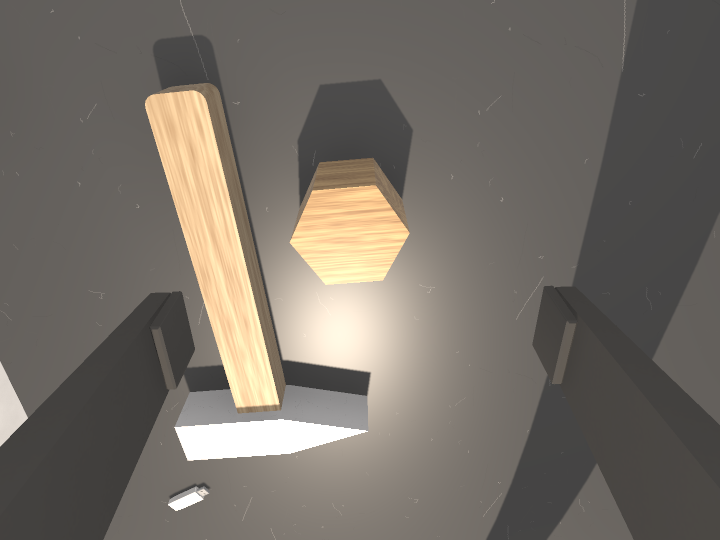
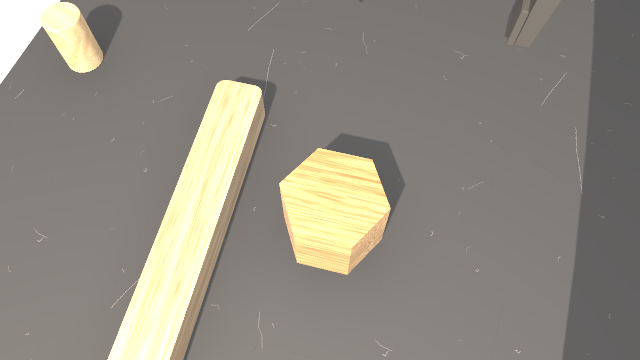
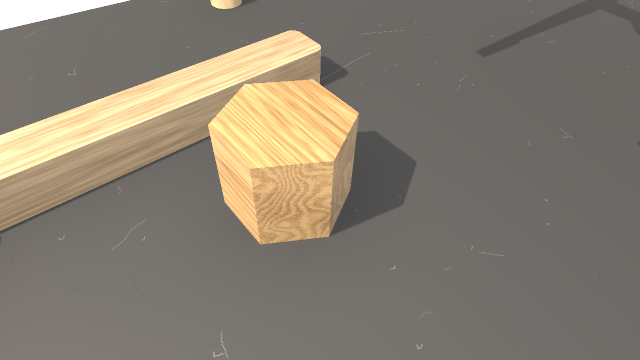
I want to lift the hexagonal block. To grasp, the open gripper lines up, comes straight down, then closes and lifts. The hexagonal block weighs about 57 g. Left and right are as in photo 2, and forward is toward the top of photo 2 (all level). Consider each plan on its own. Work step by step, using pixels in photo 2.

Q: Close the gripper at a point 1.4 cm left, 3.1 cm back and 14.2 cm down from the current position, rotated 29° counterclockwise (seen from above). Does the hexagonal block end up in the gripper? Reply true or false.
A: Open fingertips: (257, 243) and (409, 215)
Their height above the table: 1.1 cm
Way in: clear.
The fingers overlap it by 3.4 cm from their tips.
Width at the pads: 5.0 cm
Once gripped, the pads press on it head-on.
Weight: about 57 g
Center of mass: (333, 213), 0.5 cm horizontally from the middle of where it's gripped
The pads can hold that.
Answer: true

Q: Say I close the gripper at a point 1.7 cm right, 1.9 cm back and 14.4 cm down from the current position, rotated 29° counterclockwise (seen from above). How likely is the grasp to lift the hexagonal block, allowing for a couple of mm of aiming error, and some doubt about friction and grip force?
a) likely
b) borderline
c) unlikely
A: Open fingertips: (314, 226) and (461, 198)
Their height above the table: 0.9 cm
Way in: a finger hits the hexagonal block at (316, 215).
Answer: c

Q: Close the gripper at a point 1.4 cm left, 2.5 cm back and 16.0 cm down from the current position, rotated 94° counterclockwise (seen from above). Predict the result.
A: Open fingertips: (315, 302) and (349, 168)
Their height above the table: -0.7 cm
Way in: a finger hits the table at (337, 160).
Answer: A finger hits the table on the way in.

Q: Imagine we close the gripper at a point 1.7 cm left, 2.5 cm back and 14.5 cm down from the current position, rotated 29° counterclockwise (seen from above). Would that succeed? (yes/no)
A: Open fingertips: (253, 235) and (402, 207)
Their height above the table: 0.8 cm
Way in: clear.
The fingers overlap it by 3.7 cm from their tips.
Width at the pads: 5.0 cm
Once gripped, the pads press on it head-on.
Weight: about 57 g
Center of mass: (333, 213), 0.2 cm horizontally from the middle of where it's gripped
The pads can hold that.
Answer: yes
